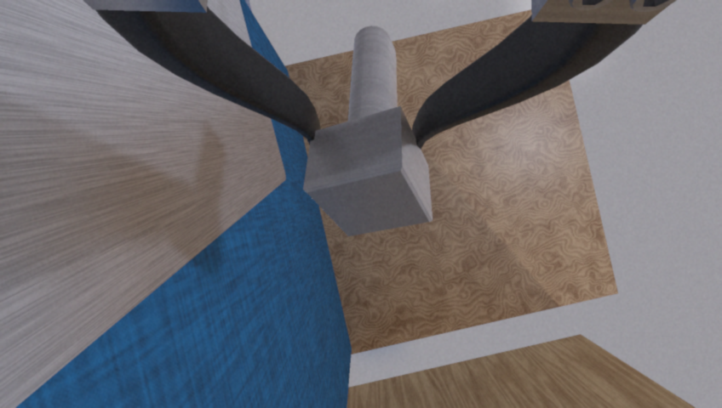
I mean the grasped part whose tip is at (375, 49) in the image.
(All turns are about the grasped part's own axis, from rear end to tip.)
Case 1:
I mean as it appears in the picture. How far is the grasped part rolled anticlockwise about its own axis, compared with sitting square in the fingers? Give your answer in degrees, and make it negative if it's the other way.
+24
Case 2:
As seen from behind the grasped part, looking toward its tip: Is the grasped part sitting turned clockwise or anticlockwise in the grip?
Anticlockwise
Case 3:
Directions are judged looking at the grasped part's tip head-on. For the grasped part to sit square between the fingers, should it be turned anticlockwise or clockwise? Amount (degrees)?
Anticlockwise, 24°
